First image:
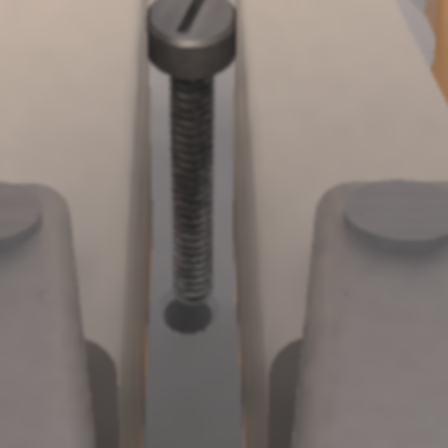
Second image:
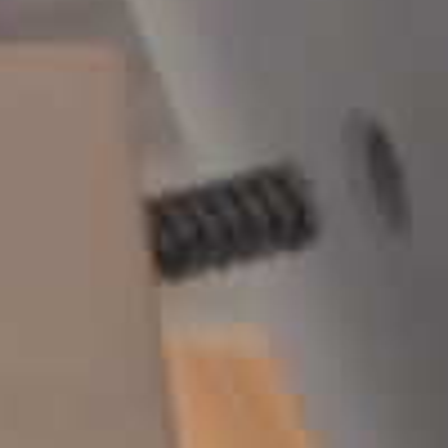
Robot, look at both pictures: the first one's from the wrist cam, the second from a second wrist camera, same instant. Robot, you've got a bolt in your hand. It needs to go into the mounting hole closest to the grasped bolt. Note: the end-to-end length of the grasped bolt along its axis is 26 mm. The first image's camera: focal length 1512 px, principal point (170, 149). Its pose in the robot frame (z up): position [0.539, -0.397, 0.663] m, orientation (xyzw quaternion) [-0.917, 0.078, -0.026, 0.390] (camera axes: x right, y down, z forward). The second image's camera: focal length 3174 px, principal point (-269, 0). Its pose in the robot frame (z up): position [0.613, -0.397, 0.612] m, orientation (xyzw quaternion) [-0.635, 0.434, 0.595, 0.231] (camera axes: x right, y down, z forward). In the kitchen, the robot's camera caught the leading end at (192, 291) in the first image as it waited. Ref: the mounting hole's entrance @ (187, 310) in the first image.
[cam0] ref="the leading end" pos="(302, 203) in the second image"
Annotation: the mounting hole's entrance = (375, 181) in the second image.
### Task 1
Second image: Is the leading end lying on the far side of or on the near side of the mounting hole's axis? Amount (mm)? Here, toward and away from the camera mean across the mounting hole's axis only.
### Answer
Near side, 0.6 mm
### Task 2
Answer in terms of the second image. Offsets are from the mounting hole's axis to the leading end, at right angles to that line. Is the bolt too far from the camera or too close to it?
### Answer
Too close to the camera, by 0.6 mm.
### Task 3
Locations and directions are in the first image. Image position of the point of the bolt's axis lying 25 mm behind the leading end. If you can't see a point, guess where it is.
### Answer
(191, 26)
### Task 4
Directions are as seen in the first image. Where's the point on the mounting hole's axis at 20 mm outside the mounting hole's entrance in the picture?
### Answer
(185, 113)
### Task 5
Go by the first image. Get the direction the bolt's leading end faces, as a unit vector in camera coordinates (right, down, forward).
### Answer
[0.01, 0.72, 0.69]
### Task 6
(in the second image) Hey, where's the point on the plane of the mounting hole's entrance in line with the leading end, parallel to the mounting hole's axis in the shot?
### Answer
(382, 183)
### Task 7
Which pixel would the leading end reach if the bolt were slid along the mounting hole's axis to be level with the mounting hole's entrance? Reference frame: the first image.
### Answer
(193, 315)
